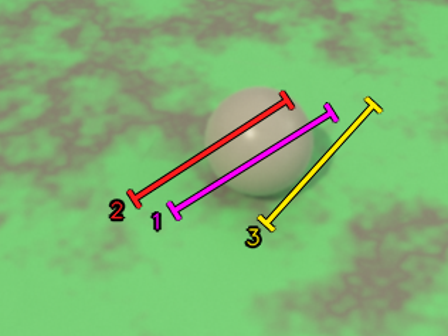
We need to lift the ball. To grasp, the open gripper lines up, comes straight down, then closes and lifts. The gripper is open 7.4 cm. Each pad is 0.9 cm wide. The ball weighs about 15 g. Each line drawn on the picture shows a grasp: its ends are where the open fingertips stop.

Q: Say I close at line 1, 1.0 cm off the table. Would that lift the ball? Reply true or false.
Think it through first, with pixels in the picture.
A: Open fingertips: (174, 210) and (331, 112)
Way in: clear.
The fingers overlap it by 2.6 cm from their tips.
Width at the pads: 3.6 cm
Once gripped, the pads press on it head-on.
Weight: about 15 g
Center of mass: (259, 140), 0.0 cm horizontally from the middle of where it's gripped
The pads can hold that.
Answer: true
